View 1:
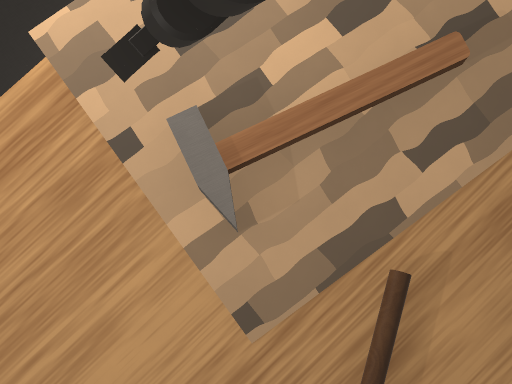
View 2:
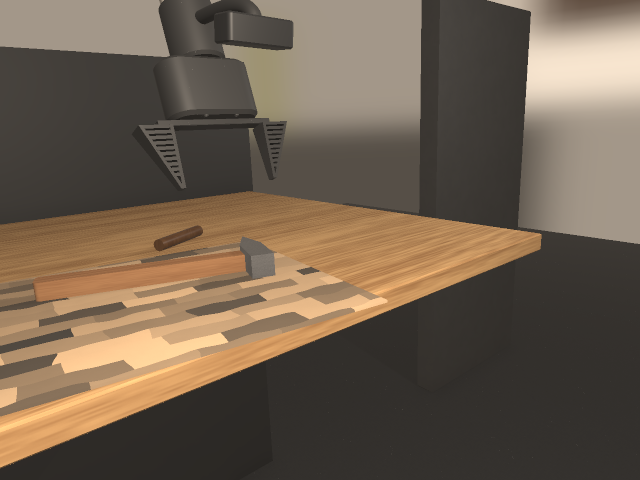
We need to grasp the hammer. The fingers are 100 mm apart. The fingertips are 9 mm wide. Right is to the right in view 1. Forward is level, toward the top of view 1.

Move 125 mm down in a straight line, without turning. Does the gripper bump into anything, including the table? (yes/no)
yes
